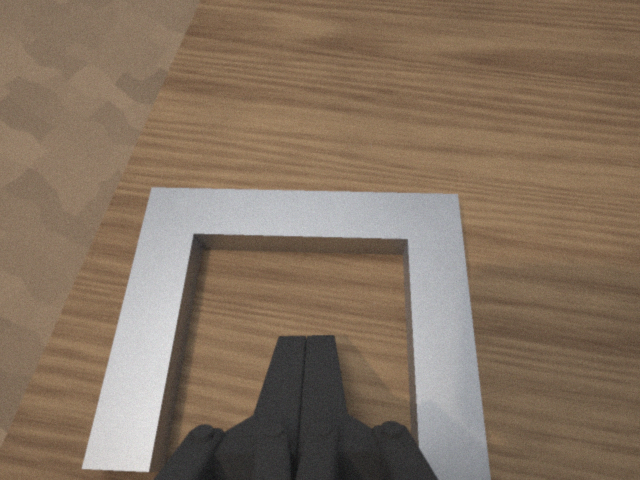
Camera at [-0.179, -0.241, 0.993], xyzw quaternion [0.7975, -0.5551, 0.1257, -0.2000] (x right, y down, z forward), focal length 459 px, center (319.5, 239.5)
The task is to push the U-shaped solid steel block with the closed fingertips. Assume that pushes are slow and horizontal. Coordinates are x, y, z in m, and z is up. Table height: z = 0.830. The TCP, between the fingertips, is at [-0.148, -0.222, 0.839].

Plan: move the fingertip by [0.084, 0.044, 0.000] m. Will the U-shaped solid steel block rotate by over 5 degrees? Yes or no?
No
